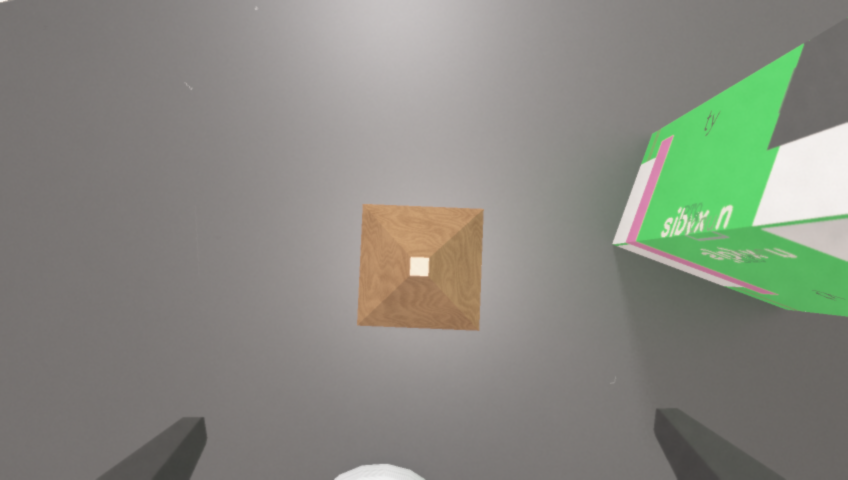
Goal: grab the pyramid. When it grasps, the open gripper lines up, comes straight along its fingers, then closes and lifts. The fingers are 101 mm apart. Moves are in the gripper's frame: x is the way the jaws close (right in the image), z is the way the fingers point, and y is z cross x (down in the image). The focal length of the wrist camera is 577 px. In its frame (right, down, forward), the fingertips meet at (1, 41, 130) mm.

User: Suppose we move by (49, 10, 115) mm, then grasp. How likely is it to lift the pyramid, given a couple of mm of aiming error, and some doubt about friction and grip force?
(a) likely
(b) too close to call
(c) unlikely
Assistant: c

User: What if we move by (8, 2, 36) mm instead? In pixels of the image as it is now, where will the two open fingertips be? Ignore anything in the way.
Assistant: (279, 357) and (633, 351)

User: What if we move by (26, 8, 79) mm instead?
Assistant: (360, 312) and (641, 307)
